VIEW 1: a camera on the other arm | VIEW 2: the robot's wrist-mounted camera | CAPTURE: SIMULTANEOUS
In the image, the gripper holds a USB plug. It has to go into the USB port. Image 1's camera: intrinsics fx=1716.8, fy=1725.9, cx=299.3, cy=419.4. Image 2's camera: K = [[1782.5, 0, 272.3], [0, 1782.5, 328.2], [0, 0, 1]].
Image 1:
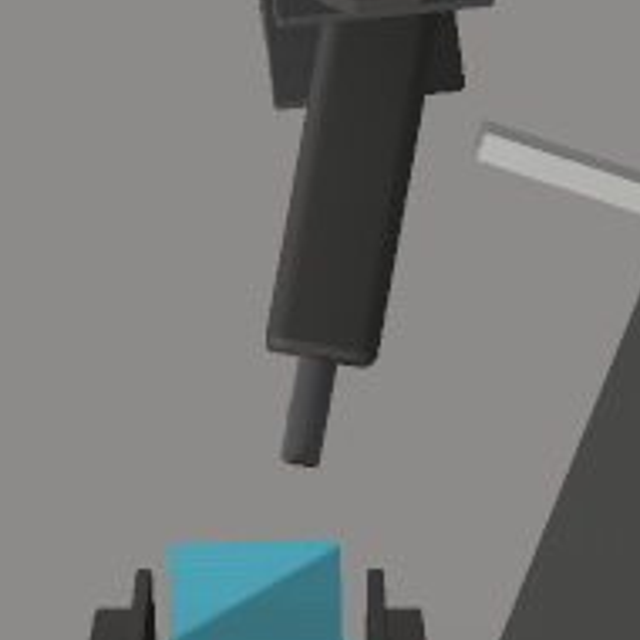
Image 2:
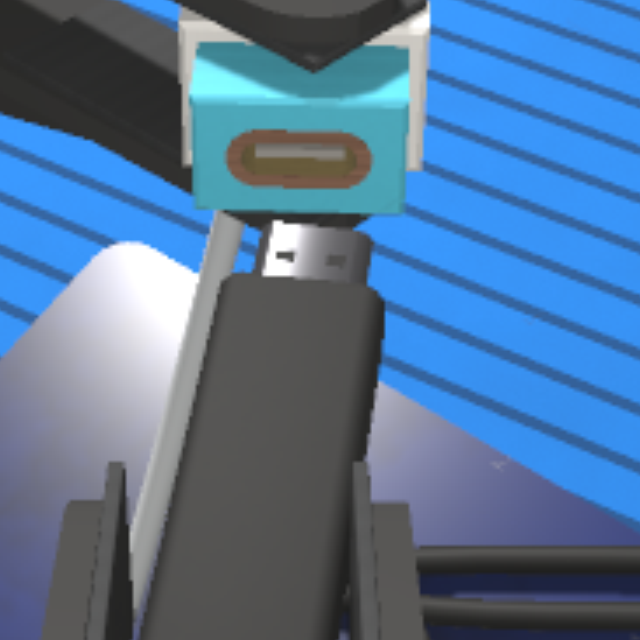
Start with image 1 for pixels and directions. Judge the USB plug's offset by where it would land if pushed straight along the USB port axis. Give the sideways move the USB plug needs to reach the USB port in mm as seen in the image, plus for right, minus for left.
-3 mm
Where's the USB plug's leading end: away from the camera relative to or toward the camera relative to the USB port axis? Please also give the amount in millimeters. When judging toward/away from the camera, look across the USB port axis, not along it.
away, 2 mm
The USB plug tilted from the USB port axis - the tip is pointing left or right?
left
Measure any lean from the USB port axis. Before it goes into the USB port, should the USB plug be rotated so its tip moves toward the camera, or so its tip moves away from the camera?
It should be rotated so its tip moves toward the camera.
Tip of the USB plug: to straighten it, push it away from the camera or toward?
Toward
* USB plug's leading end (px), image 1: [298, 463]
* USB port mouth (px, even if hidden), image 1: [253, 545]
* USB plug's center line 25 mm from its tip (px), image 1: [367, 84]
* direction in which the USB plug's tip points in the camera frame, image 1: [-0.18, 0.98, 0.00]
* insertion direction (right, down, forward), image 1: [0.02, 0.99, -0.10]
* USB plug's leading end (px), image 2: [317, 235]
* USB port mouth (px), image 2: [298, 159]
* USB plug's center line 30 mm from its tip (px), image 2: [250, 588]
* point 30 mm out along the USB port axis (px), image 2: [279, 434]
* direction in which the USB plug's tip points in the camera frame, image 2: [0.16, -0.77, 0.62]
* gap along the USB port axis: 5 mm
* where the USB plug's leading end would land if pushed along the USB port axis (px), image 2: [319, 193]
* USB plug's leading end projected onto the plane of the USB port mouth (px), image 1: [300, 545]
